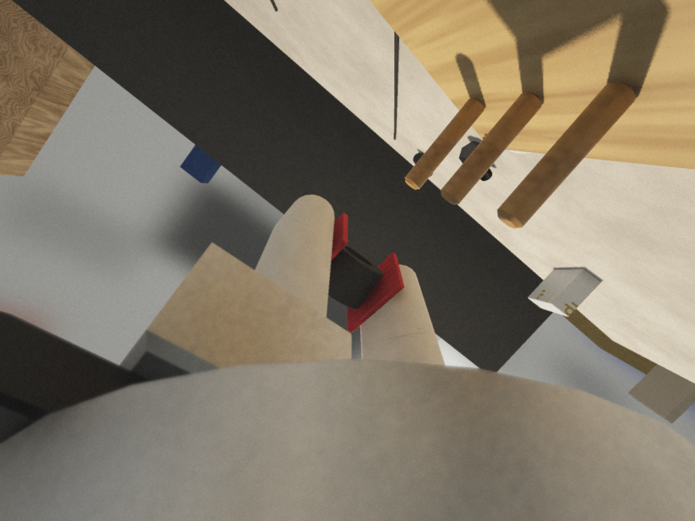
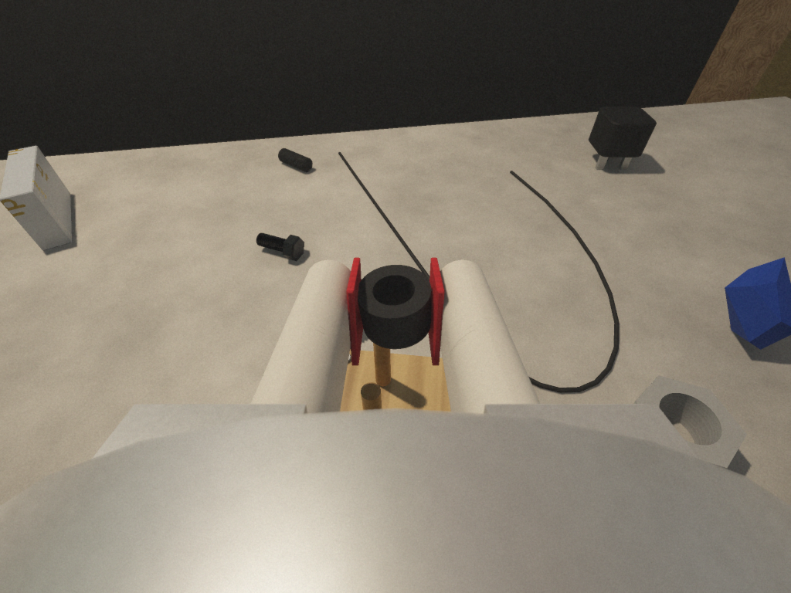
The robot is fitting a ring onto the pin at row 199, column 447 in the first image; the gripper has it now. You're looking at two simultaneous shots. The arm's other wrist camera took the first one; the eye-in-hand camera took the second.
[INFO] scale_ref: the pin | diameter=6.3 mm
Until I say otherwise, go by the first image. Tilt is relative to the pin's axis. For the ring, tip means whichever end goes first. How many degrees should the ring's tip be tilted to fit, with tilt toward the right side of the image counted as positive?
4°
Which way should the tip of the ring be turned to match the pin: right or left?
Right
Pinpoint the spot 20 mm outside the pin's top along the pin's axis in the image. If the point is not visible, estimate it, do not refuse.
(400, 255)
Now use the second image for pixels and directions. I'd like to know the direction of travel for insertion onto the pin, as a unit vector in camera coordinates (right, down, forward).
[0.00, 0.69, 0.73]
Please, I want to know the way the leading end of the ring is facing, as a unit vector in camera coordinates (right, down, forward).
[0.07, 0.69, 0.72]
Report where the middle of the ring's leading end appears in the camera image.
(397, 321)
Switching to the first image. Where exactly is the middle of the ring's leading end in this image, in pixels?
(358, 255)
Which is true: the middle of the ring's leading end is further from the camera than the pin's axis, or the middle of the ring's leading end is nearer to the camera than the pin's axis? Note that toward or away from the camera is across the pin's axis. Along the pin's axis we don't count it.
further
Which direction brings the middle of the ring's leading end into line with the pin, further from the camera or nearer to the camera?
nearer
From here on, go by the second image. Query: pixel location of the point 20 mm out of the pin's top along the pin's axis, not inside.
(367, 352)
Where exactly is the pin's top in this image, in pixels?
(370, 389)
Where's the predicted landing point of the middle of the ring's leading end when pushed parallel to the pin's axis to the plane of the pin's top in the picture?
(396, 377)
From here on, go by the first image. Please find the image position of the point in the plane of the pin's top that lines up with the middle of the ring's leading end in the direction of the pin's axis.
(421, 179)
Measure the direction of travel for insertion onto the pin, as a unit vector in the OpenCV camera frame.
[0.63, -0.77, -0.12]
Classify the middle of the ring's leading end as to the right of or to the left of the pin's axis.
left
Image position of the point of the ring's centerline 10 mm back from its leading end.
(338, 283)
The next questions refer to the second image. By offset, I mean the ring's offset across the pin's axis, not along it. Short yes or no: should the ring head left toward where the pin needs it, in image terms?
Yes
